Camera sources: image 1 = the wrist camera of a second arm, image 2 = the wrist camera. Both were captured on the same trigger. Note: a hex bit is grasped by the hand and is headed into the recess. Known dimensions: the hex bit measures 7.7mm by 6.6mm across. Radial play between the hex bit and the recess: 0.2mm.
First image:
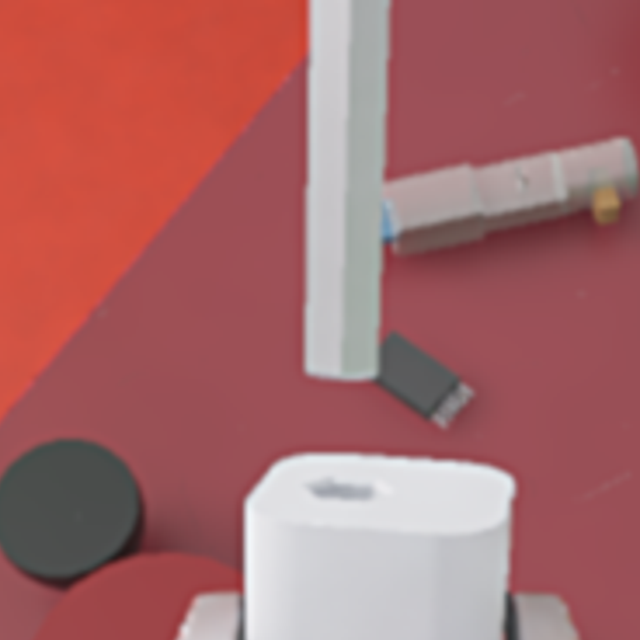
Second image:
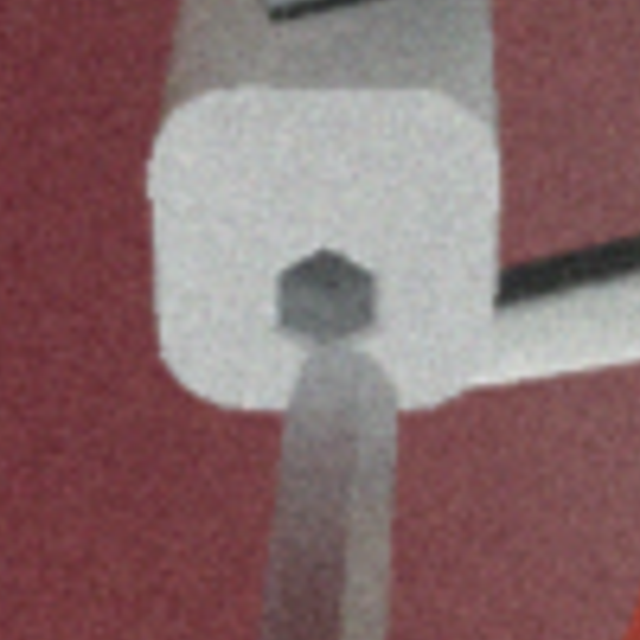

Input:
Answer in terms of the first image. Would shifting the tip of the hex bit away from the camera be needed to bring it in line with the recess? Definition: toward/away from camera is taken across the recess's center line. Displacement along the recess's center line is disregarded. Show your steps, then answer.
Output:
The first image: tip at (341, 373), recess at (348, 488)
The second image: tip at (343, 390), recess at (325, 301)
Let g be the gap along the axis, d the offset away from the first image's camera, and s the offset to the right in the first image
s ≈ -0.9 mm
In the first image it looks 10.9 mm out along the axis: 0.96 g + 0.29 d = 10.9
In the second image it looks 1.6 mm across the axis (right is positive): -0.97 d - 0.23 s = 1.6
Solving: g = 11.8 mm, d = -1.4 mm
Final answer: Yes

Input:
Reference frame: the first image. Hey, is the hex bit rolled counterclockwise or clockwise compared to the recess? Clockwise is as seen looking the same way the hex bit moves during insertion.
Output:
Clockwise

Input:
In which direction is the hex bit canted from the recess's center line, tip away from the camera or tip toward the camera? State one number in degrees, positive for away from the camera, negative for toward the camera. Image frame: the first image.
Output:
-1
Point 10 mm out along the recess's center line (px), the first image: (350, 388)
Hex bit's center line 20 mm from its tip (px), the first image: (347, 151)
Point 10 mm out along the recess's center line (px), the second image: (320, 369)
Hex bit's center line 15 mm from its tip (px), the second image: (332, 507)
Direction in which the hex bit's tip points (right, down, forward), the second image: [0.06, -0.61, 0.79]
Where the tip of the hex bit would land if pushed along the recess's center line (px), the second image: (347, 309)
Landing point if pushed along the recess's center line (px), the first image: (339, 492)

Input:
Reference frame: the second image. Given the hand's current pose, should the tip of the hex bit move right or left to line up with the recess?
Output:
Left

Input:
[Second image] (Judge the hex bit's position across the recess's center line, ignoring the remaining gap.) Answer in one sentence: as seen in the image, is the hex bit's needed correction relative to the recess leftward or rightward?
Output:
Its needed correction is leftward.
